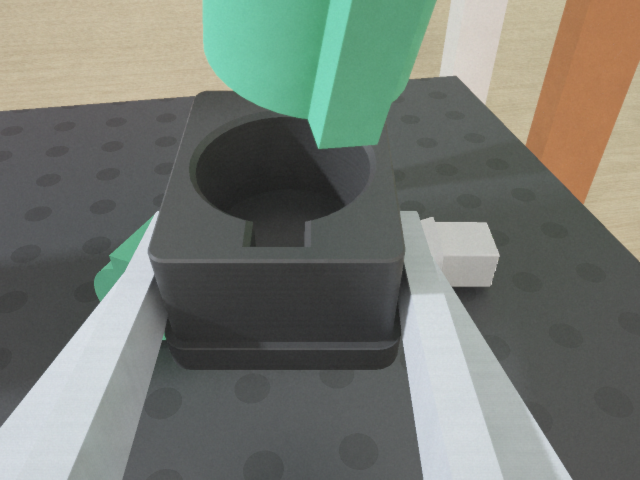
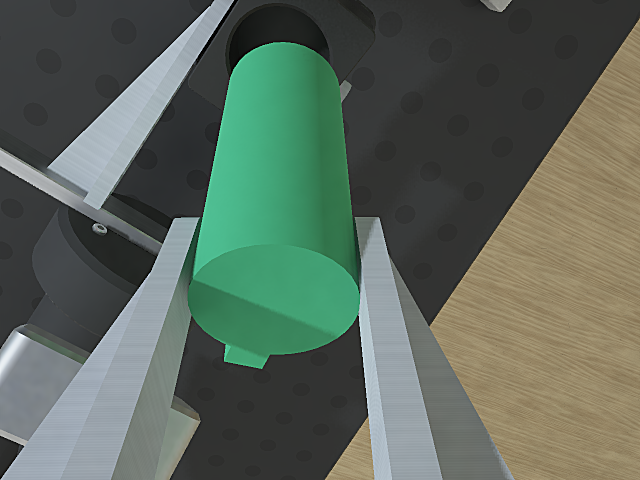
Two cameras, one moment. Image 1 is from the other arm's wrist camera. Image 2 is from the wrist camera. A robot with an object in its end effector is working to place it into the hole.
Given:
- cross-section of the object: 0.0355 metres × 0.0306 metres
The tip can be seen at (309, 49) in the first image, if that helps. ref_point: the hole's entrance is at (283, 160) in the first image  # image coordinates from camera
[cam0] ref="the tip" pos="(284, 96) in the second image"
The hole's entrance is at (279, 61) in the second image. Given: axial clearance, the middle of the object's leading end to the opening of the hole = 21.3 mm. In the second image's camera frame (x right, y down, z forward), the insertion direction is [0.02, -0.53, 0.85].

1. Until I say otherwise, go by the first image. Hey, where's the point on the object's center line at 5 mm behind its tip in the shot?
(314, 18)
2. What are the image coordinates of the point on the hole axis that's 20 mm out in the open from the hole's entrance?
(276, 52)
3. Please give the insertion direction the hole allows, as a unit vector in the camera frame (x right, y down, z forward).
[0.00, 0.70, 0.71]
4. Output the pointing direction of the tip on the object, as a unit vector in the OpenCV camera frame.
[-0.16, 0.58, 0.79]
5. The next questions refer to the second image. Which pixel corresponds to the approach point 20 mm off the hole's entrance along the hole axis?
(273, 79)
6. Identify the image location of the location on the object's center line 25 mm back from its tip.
(282, 148)
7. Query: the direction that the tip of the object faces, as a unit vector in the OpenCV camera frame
[-0.02, -0.70, 0.72]
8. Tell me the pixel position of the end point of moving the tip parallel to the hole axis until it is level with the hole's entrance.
(289, 75)
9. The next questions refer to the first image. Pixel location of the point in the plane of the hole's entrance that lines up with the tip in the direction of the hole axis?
(310, 165)
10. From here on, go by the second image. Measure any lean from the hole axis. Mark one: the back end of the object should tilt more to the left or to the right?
left
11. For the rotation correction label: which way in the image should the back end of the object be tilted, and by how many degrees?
Left, 6°
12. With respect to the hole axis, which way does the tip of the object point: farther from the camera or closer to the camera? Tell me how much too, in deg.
11 deg closer
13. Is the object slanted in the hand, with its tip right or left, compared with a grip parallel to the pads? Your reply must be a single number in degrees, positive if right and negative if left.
0
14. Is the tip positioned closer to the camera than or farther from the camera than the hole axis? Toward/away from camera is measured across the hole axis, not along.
Farther
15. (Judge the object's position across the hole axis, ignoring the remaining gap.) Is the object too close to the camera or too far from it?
Too far
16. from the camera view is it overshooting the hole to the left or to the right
to the right
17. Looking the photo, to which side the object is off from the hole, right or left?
Right
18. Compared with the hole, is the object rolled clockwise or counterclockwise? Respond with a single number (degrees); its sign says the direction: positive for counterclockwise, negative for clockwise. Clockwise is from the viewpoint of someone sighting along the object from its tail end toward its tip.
16
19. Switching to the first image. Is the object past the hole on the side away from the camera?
No
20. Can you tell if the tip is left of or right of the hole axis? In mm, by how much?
4.8 mm right
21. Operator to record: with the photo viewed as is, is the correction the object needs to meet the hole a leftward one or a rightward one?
Leftward
